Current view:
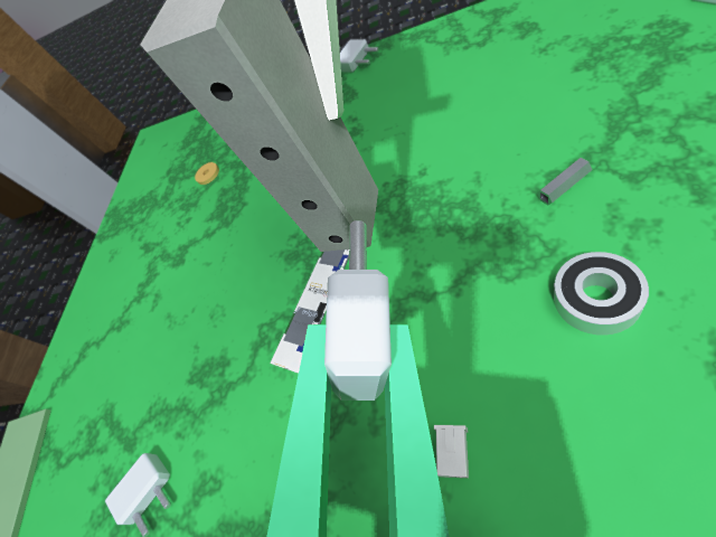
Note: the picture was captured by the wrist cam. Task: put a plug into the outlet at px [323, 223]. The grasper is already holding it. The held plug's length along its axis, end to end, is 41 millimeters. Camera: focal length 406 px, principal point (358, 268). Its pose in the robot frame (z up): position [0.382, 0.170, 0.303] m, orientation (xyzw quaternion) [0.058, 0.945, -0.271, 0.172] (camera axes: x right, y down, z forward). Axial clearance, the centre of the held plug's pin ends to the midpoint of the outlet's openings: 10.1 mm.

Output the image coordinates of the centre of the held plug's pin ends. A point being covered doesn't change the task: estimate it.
(358, 242)
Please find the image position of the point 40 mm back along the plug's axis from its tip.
(358, 386)
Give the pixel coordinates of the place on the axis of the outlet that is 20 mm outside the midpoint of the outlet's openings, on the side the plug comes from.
(311, 280)
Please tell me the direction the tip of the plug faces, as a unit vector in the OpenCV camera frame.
[0.00, -0.89, 0.45]
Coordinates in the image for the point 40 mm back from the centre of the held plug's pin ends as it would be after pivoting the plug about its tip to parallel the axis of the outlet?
(336, 384)
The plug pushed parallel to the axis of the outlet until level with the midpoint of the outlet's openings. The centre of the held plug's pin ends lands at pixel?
(362, 213)
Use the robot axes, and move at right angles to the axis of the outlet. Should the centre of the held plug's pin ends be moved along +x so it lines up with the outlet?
Yes
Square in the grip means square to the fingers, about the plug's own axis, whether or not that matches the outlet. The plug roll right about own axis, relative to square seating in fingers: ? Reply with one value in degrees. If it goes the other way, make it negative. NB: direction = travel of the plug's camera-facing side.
0
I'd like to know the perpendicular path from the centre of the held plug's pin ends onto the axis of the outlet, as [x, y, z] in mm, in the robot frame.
[14.1, -2.4, -2.8]
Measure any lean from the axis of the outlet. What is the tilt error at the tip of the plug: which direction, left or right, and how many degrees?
Left, 7°
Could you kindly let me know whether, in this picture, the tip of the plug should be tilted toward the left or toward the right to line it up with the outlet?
The tip should be tilted toward the right.
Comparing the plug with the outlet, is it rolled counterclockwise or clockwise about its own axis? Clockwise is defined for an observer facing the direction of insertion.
Clockwise
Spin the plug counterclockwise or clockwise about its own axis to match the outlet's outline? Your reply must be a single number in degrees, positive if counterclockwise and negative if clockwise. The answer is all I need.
22
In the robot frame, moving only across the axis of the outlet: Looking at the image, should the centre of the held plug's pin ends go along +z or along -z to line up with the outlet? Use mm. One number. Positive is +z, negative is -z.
-2.8
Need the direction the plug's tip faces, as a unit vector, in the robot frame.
[-0.05, -1.00, 0.08]
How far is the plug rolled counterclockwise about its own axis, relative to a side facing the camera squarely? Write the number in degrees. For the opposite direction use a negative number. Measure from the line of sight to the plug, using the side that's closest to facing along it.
0
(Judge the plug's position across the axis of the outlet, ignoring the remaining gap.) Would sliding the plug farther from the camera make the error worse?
No
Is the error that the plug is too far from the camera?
No
